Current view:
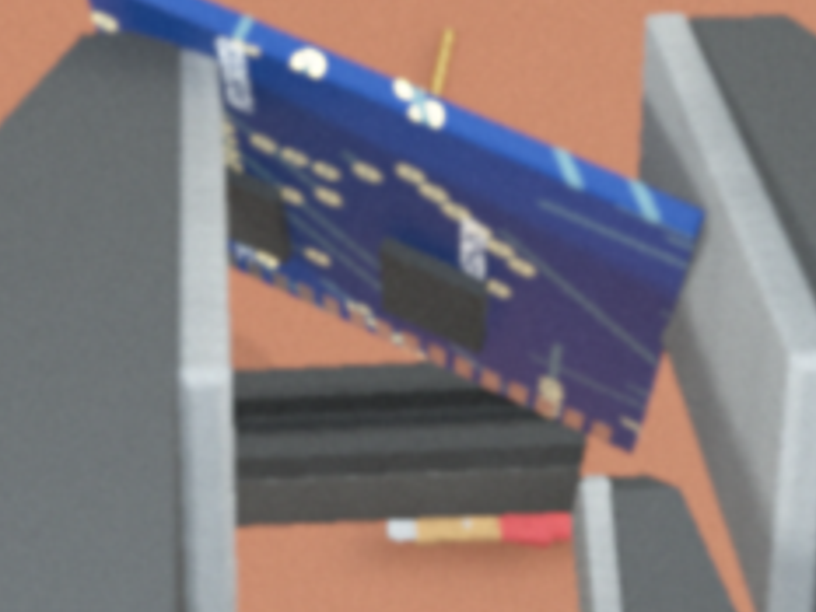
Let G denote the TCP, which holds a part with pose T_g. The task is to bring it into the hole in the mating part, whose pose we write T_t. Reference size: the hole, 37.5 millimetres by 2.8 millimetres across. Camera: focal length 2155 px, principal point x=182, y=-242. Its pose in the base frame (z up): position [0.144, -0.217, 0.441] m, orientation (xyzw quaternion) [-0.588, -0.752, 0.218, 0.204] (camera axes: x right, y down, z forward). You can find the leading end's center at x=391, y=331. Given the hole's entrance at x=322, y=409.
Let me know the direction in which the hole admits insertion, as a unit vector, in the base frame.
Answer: [-0.07, 0.14, -0.99]
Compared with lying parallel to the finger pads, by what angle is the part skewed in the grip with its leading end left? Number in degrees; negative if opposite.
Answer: -4
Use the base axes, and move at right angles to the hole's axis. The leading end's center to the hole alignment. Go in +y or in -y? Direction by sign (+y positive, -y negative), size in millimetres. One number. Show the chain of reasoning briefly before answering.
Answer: Move right ≈ -5.8 mm, along [-0.28, 0.95, 0.15]
Move away from the camera ≈ 2.3 mm, along [-0.96, -0.29, 0.03]
y: -5.8 × 0.95 + 2.3 × -0.29 = -6.2 mm
Answer: -6.2
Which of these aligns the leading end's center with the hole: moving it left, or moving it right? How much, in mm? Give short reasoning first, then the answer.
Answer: Leading end at x=391, y=331, hole at x=322, y=409
Gap along the axis ≈ 25.9 mm
Pushed straight in, it lands at x=396, y=431
Its miss has a component of 71.8 px right
Scale that way ≈ 12.37 px/mm
Offset = 71.8 / 12.37 = 5.8 mm
Answer: 5.8 mm left
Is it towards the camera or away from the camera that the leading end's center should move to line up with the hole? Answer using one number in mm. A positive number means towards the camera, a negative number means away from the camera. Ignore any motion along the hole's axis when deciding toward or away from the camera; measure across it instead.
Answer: -2.3
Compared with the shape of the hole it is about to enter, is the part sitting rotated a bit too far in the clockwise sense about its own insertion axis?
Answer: Yes
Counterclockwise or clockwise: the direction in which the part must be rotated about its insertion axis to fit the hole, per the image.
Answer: counterclockwise
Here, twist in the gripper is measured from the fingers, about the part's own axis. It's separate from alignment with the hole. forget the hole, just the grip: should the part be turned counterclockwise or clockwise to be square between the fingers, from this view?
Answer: counterclockwise
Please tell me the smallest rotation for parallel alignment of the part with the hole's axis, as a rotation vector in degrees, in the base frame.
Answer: [0, 0, 0]
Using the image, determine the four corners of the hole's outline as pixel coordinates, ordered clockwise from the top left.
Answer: x=93, y=403, x=552, y=382, x=556, y=416, x=93, y=437
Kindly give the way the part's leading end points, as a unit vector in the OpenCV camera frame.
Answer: [0.10, 0.54, 0.84]
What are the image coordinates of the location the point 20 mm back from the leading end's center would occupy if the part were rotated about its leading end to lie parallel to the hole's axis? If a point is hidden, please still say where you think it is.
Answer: x=385, y=231
